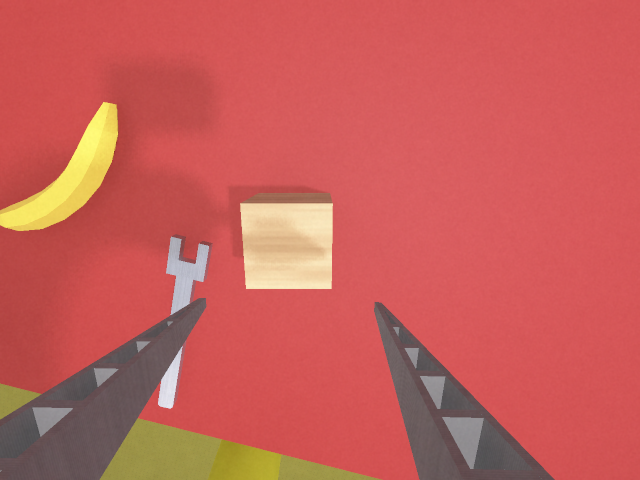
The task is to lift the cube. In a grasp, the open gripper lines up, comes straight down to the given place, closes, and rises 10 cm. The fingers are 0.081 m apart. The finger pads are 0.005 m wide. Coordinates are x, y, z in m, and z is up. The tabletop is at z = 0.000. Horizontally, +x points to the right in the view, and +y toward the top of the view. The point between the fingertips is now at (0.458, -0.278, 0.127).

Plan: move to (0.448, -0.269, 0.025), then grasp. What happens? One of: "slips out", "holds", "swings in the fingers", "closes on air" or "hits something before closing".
holds
